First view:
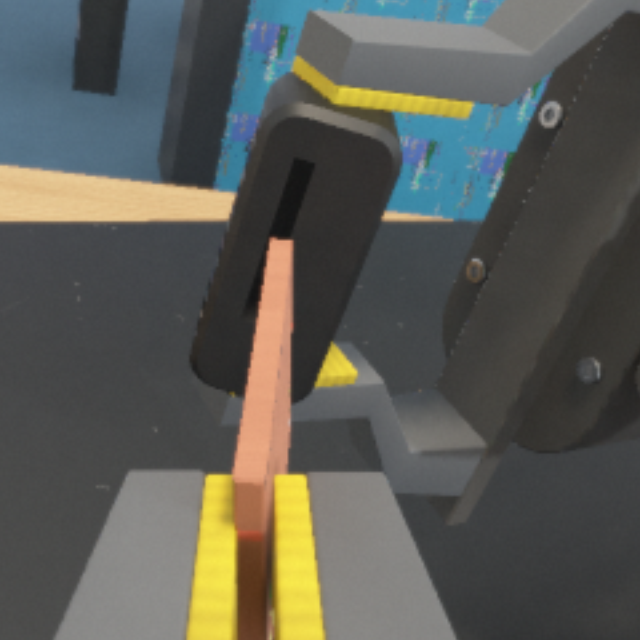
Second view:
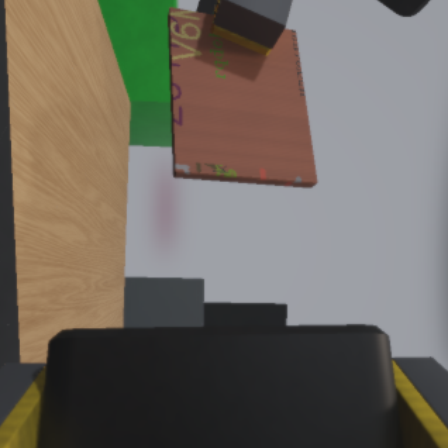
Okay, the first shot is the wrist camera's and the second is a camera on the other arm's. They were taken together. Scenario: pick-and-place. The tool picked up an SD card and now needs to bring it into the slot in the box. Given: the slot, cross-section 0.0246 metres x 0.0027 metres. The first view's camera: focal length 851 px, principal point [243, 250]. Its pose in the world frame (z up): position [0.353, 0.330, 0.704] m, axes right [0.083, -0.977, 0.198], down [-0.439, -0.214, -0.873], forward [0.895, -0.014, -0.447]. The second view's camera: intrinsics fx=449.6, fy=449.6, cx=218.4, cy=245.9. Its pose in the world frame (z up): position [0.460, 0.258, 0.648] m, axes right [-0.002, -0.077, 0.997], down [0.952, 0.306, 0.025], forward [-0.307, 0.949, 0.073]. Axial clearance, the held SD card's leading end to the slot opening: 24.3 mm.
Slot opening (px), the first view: [276, 245]
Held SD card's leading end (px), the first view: [281, 340]
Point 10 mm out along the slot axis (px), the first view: [271, 283]
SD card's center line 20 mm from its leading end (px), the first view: [265, 482]
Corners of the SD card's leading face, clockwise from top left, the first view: [270, 238], [292, 238], [290, 431], [270, 429]
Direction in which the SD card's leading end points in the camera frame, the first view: [0.10, -0.49, 0.86]
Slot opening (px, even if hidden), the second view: [241, 335]
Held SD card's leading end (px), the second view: [247, 181]
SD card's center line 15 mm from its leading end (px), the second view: [240, 101]
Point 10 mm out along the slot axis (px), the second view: [239, 269]
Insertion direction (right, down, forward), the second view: [0.01, 0.95, -0.31]
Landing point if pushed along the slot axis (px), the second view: [253, 334]
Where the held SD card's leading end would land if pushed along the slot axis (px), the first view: [290, 236]
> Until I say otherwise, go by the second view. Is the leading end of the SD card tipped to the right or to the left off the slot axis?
Right
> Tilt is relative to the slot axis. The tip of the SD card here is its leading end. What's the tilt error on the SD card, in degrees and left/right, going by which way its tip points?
3° right
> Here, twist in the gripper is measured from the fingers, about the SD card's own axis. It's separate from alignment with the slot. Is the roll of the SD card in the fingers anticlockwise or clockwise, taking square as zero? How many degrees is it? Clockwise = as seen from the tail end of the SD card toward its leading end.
Anticlockwise, 1°
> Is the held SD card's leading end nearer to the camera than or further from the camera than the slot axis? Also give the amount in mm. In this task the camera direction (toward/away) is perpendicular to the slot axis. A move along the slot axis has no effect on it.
Nearer, 1.2 mm
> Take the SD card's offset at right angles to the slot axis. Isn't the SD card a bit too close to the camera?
Yes
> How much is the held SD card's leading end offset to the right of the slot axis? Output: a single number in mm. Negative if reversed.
1.8
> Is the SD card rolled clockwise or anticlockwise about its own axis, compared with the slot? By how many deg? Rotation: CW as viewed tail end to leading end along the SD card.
Anticlockwise, 17°
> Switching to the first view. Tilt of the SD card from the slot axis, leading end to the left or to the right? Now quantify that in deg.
Right, 1°
